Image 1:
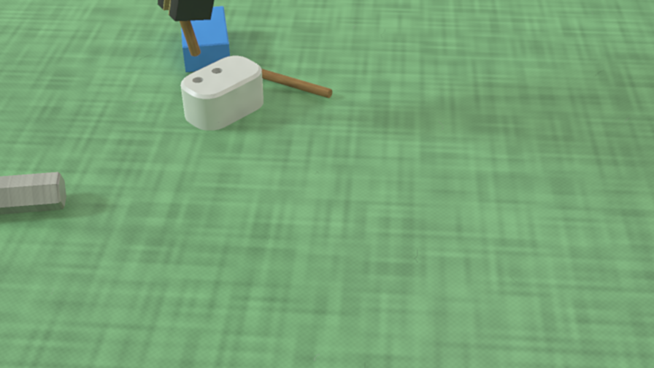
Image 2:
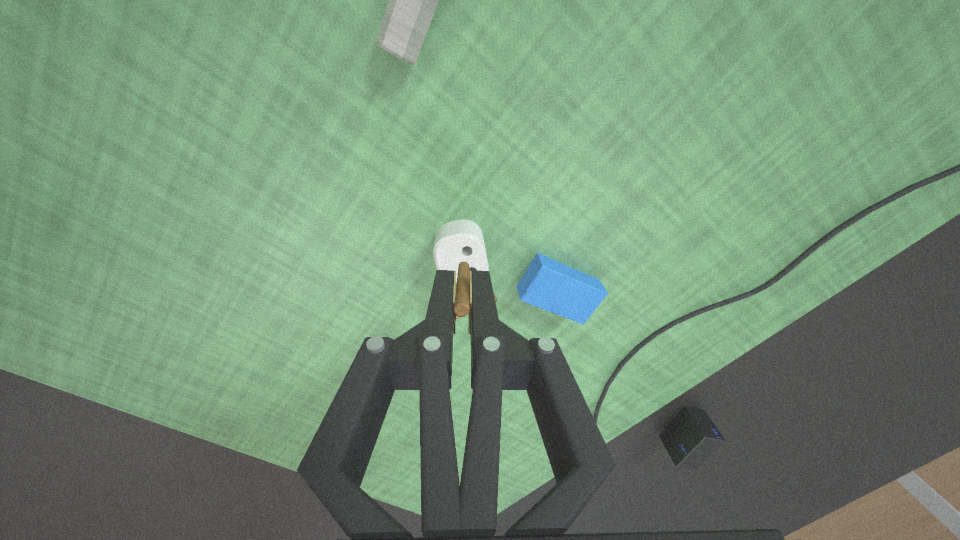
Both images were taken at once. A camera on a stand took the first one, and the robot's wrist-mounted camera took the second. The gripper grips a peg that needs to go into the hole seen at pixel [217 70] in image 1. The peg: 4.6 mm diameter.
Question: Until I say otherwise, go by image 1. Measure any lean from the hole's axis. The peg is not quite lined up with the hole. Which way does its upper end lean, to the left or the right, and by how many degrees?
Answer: To the left, 10°
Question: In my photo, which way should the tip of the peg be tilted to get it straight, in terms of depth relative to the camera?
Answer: Toward the camera
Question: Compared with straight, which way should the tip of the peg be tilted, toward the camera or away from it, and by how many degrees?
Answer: Toward the camera, 5°
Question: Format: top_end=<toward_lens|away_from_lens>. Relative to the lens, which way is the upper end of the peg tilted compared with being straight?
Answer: top_end=toward_lens
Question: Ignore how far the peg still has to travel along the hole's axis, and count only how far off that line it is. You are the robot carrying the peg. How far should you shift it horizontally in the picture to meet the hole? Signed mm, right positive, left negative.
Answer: +8.5 mm
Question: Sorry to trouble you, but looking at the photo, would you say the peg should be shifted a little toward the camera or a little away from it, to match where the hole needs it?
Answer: away
